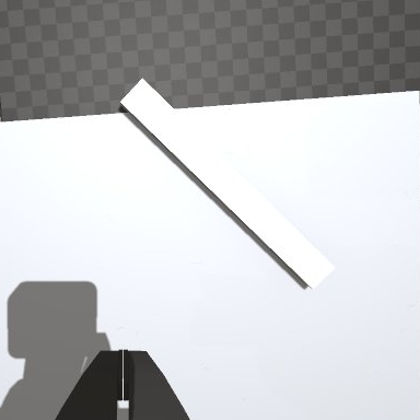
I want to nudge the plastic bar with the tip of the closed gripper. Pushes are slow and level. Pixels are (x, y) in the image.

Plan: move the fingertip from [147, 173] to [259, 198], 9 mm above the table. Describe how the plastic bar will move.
It slides along with almost no turn.
